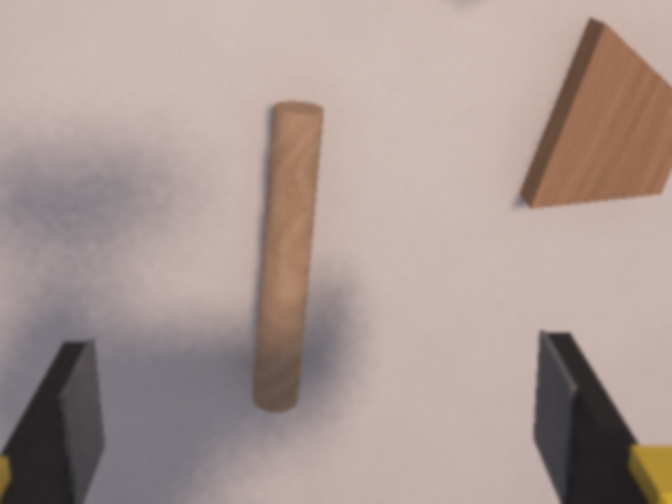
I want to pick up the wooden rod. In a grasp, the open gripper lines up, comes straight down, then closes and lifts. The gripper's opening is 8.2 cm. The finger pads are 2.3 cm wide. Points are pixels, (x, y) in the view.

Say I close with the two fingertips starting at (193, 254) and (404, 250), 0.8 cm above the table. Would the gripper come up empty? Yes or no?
No
